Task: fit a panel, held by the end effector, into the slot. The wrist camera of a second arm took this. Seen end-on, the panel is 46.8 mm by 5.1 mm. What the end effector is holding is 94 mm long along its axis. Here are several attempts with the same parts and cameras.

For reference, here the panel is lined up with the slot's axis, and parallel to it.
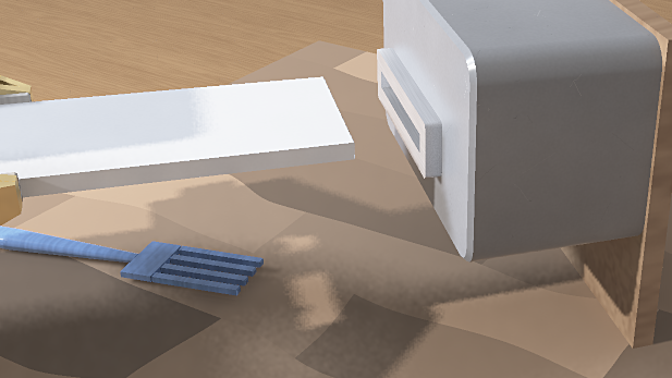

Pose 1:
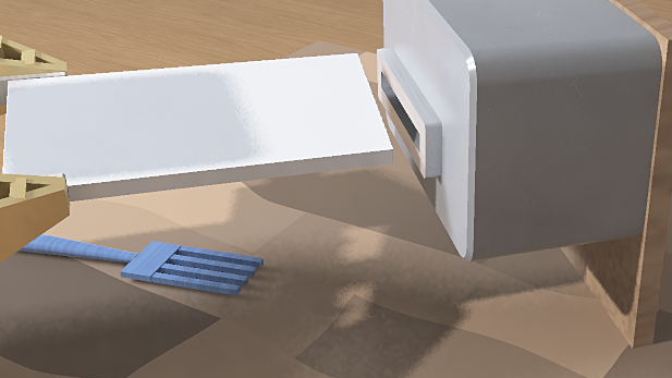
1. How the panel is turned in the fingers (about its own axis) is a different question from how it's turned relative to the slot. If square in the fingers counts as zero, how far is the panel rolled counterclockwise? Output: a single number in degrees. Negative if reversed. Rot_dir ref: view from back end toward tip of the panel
-5
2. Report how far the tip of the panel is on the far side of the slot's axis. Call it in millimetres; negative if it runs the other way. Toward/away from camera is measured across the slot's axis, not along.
-2
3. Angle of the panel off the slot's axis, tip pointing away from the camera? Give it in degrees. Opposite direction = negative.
0
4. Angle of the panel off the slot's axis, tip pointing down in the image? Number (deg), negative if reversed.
0
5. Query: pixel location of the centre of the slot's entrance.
[399, 109]
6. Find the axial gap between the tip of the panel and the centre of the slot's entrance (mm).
8

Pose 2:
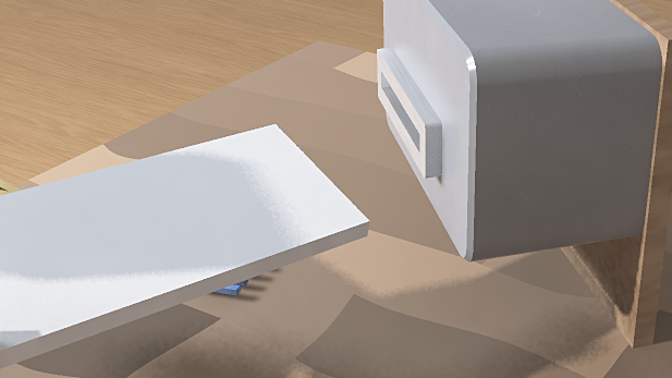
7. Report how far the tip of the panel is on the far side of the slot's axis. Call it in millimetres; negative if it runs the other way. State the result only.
-17
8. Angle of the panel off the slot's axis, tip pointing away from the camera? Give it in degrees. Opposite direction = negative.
20
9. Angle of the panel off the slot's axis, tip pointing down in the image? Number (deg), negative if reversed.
-9
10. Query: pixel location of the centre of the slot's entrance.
[399, 109]
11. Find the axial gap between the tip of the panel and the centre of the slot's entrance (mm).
27

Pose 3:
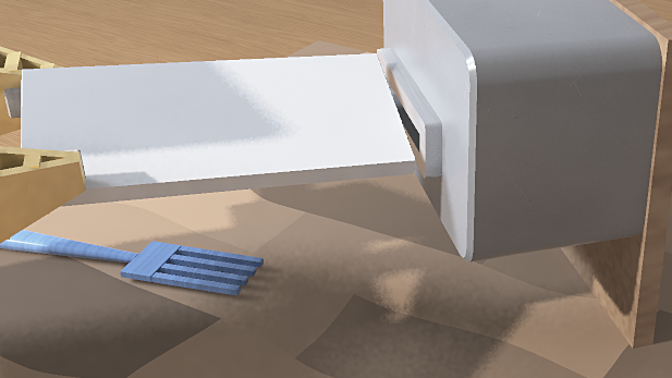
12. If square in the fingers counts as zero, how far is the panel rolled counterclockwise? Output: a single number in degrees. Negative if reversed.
-17
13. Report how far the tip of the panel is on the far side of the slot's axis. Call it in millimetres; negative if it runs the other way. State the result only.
-7
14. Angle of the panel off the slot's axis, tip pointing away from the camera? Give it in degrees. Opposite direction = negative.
2
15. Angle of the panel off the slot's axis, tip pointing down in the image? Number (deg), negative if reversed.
2
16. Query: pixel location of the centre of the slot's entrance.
[399, 109]
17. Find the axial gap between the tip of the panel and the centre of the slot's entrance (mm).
3
